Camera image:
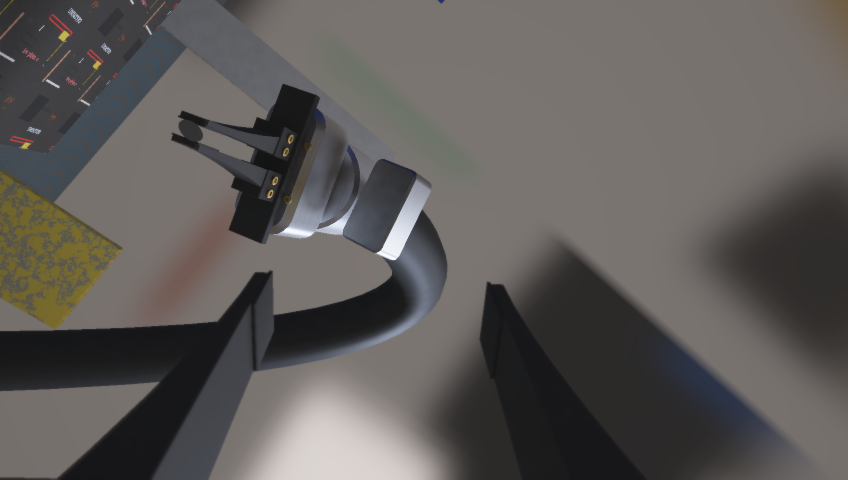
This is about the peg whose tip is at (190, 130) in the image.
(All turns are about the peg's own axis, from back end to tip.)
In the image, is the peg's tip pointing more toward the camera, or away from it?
Toward
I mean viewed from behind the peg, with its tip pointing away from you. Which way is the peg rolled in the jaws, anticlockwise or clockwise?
Anticlockwise
